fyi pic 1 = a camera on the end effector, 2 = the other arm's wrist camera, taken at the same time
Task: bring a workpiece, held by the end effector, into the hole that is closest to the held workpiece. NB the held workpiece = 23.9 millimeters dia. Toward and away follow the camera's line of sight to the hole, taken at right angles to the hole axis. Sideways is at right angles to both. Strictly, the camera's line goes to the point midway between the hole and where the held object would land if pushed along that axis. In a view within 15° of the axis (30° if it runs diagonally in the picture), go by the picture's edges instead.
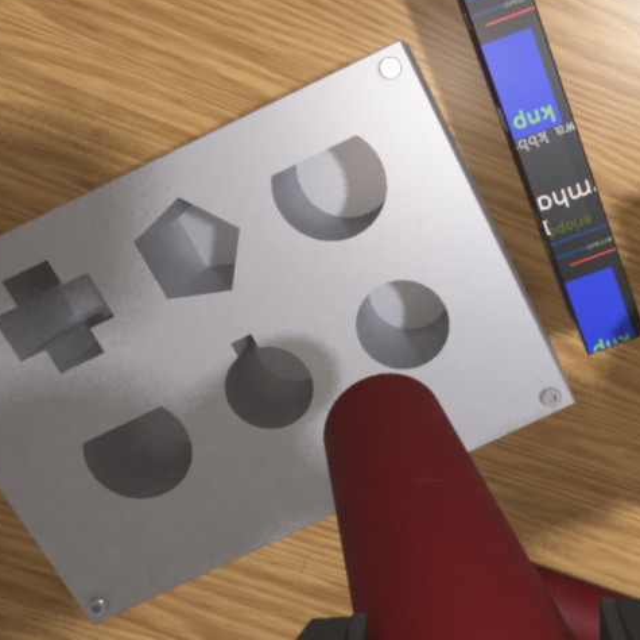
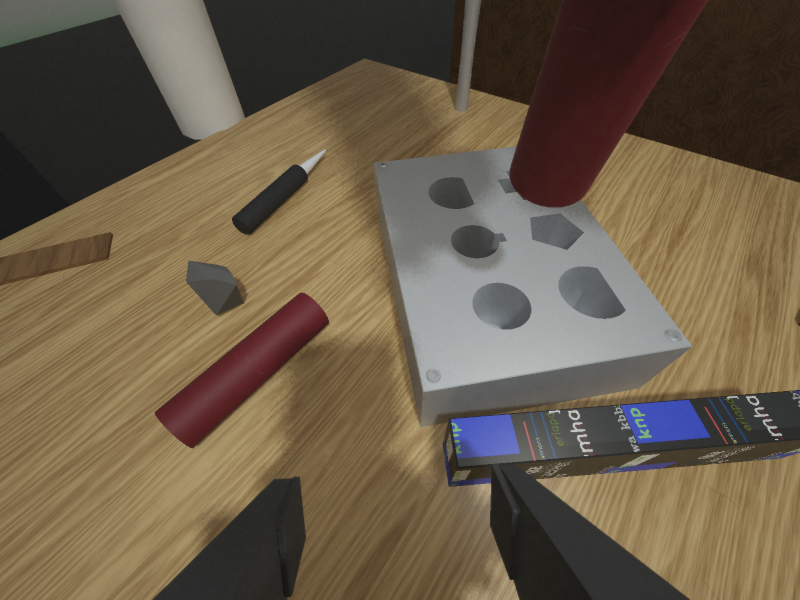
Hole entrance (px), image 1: [402, 325]
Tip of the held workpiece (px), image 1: [385, 431]
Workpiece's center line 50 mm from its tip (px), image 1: [439, 580]
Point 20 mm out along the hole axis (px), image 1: [398, 350]
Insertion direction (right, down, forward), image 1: [-0.05, -0.21, 0.98]
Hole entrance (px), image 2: [501, 305]
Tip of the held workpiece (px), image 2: [549, 175]
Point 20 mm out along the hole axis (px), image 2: [511, 276]
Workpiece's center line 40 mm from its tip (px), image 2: [615, 31]
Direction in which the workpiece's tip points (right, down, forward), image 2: [0.05, 0.40, 0.91]
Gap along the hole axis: 67.1 mm
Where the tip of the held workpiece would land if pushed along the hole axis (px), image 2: [503, 306]
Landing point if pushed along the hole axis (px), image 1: [404, 322]

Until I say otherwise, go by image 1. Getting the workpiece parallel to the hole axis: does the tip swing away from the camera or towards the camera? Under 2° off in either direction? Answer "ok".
Towards

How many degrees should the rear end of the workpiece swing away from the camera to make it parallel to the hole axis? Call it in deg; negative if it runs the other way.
5

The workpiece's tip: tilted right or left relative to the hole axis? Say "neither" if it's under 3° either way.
Left

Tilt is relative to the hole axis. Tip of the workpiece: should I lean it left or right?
Right.

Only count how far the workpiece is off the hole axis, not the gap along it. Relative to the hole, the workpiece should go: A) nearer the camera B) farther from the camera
B

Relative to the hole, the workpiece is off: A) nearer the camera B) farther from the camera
A

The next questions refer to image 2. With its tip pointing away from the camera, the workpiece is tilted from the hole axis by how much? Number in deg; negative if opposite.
13

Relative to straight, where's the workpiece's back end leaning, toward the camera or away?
It's leaning toward the camera.
